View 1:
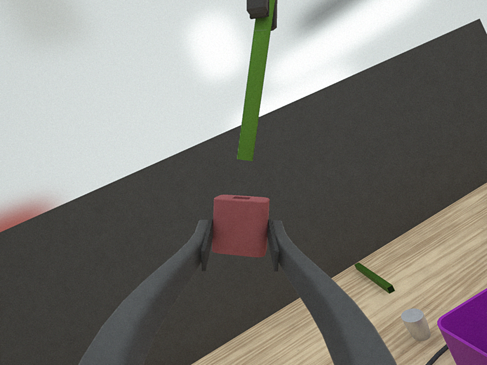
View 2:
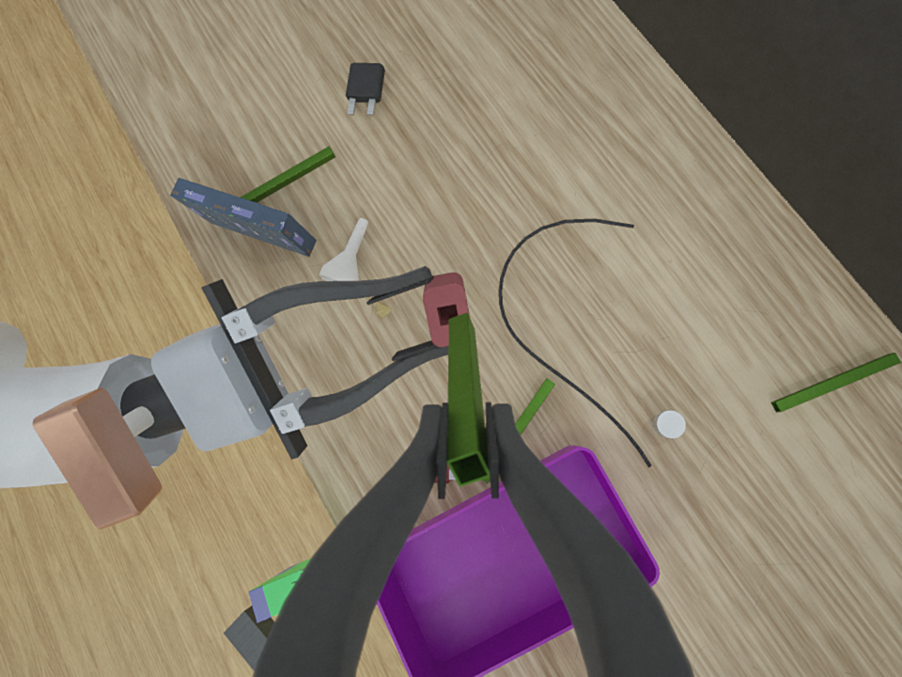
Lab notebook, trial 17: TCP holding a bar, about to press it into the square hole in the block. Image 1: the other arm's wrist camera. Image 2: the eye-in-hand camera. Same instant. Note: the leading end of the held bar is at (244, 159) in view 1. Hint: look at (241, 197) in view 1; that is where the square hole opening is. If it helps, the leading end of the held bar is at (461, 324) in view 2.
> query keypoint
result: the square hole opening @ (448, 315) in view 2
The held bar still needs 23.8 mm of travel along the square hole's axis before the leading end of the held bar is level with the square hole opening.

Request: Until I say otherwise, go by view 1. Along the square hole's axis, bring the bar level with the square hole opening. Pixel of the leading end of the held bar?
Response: (242, 196)
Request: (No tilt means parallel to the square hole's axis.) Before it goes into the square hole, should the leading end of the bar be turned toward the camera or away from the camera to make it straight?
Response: toward
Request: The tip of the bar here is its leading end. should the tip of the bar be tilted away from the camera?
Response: no
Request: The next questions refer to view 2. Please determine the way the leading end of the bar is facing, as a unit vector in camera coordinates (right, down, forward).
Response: [0.00, -0.39, 0.92]
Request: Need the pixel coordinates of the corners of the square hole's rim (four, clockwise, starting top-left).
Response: (436, 307), (456, 303), (459, 322), (440, 326)
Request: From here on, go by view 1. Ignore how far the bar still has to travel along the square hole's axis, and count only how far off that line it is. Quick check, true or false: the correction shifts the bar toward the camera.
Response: True
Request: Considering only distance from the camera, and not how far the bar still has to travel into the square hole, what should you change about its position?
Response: Move it closer to the camera
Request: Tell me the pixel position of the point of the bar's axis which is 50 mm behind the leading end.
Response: (255, 79)
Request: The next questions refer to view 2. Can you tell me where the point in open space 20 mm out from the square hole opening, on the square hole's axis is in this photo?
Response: (448, 325)
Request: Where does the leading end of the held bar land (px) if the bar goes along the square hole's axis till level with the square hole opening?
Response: (460, 311)
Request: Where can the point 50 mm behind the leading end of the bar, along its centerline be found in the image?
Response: (464, 372)
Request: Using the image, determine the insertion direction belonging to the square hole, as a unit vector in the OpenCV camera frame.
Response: [-0.01, -0.29, 0.96]
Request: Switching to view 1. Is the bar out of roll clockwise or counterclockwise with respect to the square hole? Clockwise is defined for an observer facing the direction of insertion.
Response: counterclockwise
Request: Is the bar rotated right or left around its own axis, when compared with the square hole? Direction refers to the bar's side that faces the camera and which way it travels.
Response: right
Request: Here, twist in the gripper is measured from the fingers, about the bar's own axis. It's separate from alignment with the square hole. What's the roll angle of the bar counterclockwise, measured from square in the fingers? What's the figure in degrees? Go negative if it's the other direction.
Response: 22
